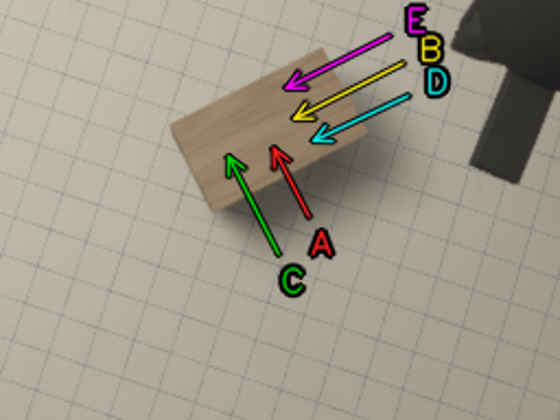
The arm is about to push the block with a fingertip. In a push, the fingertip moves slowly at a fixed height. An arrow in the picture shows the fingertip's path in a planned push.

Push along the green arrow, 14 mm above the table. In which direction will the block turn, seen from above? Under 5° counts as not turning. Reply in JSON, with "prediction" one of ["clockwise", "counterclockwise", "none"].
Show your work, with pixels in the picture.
The push goes from (278, 254) to (228, 156).
In the picture, it goes mostly up.
The center of mass is at (263, 133). Projected to the push's height, it's at (260, 136).
The push's line passes left of the center of mass.
Pushing up, left of the center of mass, turns it clockwise.
Answer: {"prediction": "clockwise"}
